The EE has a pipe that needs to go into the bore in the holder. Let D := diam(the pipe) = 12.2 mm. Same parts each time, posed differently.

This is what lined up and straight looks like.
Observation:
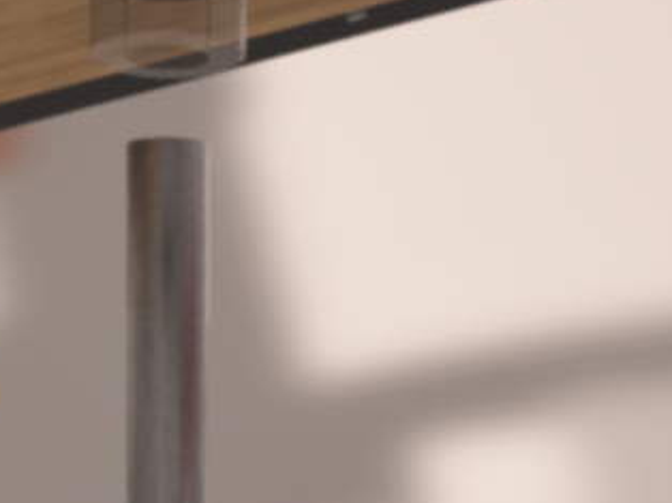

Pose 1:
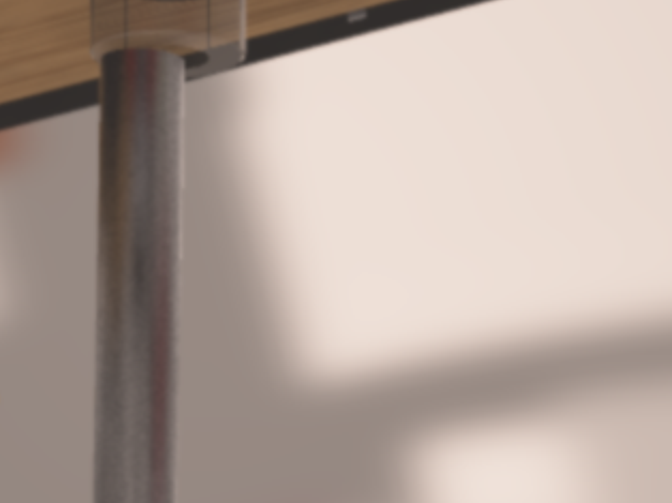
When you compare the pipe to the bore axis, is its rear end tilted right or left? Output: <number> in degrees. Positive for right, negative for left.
-0.8

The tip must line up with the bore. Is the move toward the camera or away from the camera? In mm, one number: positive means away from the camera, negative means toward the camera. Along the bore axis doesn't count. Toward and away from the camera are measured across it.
2.6

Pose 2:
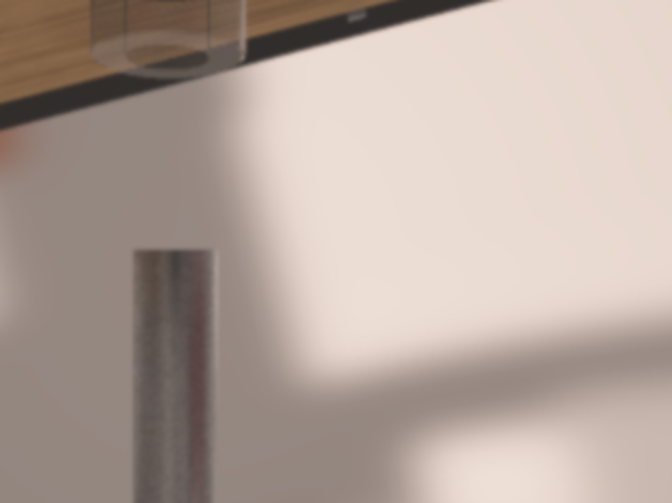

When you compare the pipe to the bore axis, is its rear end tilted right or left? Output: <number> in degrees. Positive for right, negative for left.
0.0

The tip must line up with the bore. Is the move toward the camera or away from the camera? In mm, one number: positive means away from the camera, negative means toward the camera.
2.9

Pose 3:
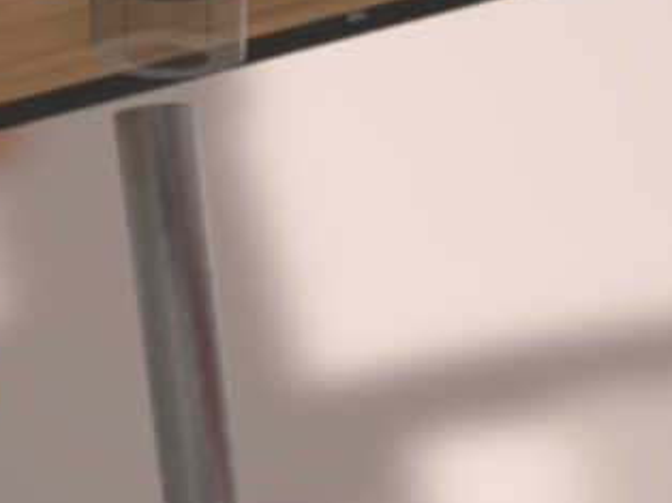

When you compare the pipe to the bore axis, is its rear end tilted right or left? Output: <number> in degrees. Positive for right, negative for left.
7.1

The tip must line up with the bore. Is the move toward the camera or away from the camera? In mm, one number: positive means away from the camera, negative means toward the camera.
1.3

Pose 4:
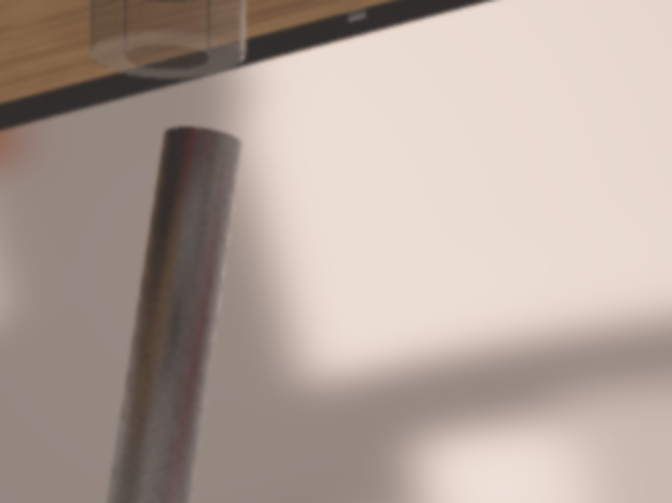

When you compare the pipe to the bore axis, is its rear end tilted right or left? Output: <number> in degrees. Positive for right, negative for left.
-8.4

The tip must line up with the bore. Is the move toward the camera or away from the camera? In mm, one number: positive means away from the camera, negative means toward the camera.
-1.7

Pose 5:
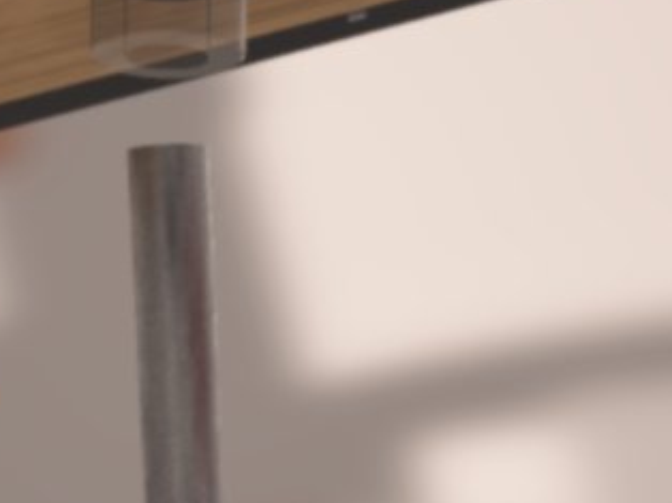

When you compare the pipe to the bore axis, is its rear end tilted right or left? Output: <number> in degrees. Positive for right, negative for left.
2.7

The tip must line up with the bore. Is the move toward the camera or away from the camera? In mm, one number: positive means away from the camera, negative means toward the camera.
0.0

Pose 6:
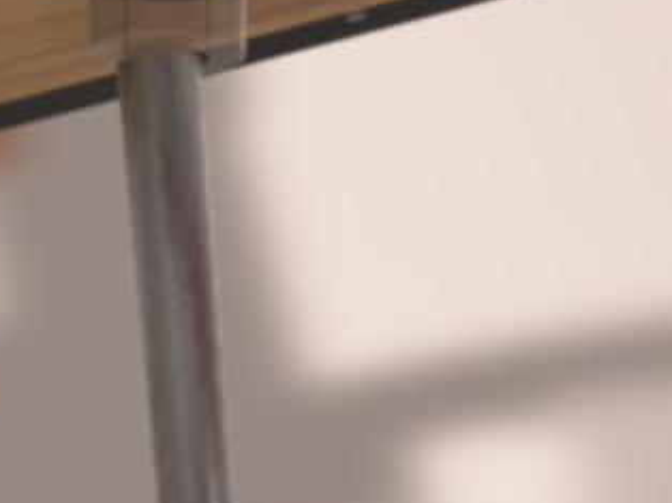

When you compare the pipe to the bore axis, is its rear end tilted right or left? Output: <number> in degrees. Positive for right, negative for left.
5.1

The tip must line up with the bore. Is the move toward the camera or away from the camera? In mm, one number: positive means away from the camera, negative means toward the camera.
2.0

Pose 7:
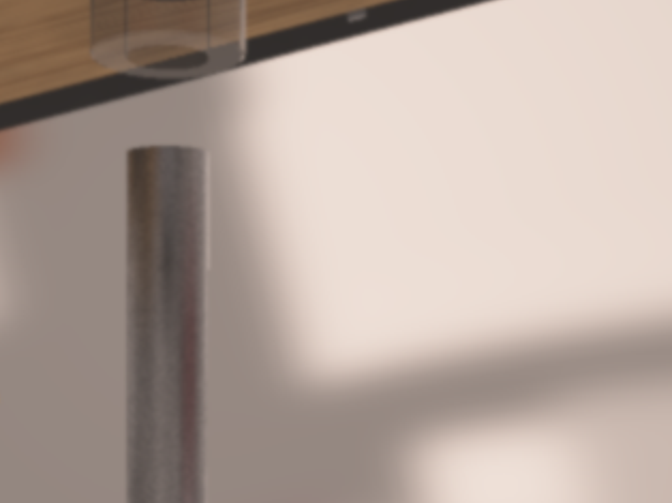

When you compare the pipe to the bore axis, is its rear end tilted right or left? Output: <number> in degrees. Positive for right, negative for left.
0.0

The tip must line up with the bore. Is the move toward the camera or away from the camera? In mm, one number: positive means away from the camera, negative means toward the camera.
0.0
